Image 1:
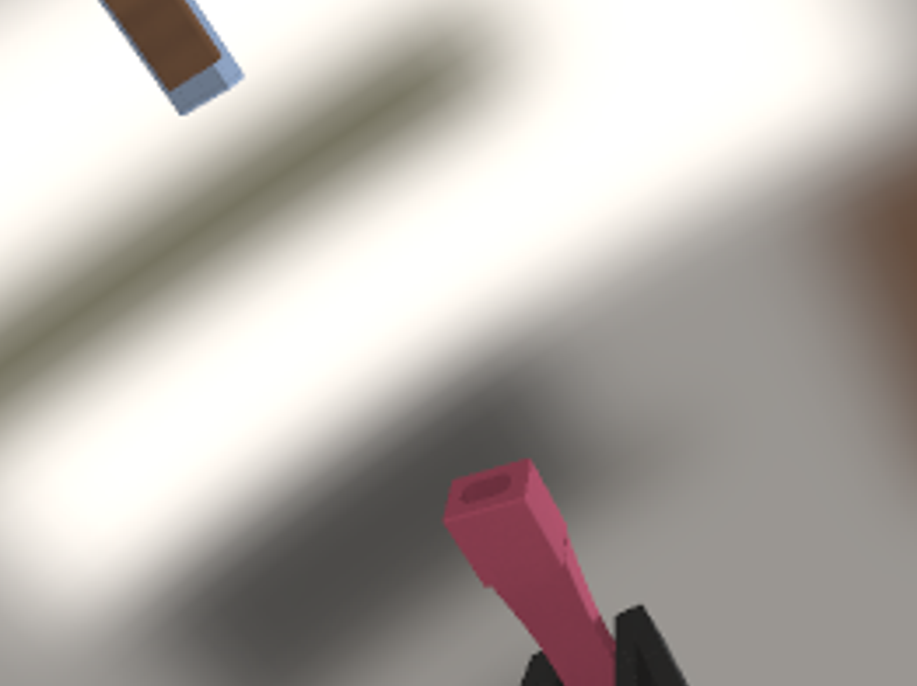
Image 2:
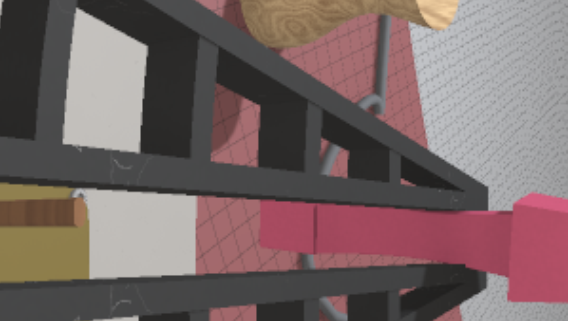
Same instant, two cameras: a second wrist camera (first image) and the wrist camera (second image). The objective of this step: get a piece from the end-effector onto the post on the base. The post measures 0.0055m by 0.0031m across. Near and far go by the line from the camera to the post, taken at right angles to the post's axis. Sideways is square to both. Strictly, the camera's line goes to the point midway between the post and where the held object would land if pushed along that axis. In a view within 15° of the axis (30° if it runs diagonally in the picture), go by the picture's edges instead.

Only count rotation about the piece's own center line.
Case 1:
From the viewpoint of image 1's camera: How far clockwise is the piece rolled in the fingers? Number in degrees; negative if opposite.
10.5

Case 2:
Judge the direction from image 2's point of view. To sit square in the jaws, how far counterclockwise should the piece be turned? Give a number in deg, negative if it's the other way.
-10.5

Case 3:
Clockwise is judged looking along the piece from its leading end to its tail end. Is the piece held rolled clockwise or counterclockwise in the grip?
Clockwise

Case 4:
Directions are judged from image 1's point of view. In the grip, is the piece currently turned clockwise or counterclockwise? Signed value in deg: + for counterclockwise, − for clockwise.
-10.5

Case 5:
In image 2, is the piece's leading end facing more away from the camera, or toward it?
Away
